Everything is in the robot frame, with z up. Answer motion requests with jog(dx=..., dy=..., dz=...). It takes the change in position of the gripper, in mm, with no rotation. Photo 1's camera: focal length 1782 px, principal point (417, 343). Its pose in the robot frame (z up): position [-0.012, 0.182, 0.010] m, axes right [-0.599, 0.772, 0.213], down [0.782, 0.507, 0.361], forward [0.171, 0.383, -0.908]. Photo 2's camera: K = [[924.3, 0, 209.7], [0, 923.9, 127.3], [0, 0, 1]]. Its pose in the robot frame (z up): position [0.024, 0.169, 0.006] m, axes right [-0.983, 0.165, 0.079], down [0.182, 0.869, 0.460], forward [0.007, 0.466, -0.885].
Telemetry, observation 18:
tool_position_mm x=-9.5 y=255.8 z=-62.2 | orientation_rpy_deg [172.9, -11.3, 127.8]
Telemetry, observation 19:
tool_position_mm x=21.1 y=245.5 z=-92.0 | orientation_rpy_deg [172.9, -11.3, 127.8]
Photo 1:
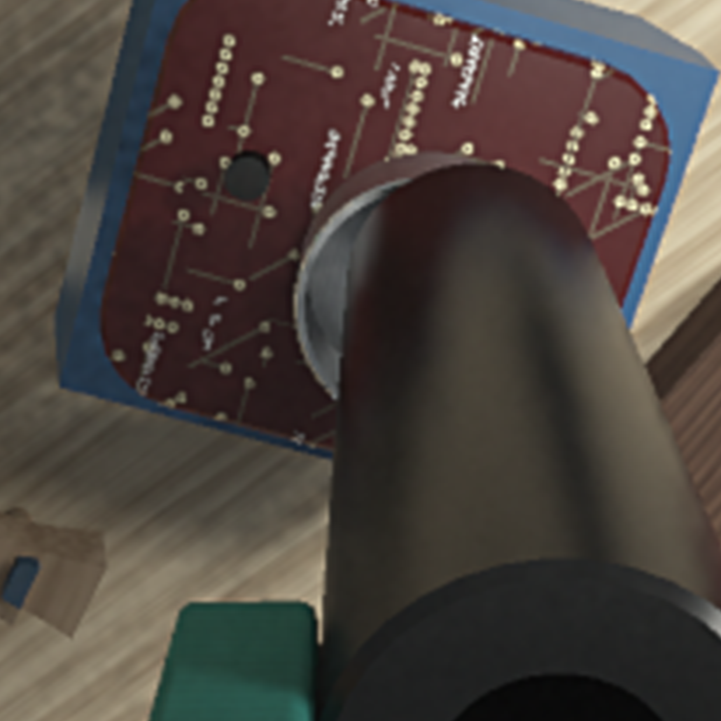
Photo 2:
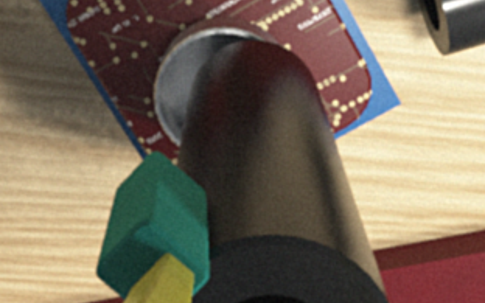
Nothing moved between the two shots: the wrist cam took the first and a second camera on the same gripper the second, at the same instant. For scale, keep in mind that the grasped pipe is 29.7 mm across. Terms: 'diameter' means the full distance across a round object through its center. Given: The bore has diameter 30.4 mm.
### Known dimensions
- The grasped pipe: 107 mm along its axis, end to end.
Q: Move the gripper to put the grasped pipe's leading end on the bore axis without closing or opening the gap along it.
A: jog(dx=6.7, dy=-1.0, dz=-0.7)
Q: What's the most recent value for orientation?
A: [172.9, -11.3, 127.8]
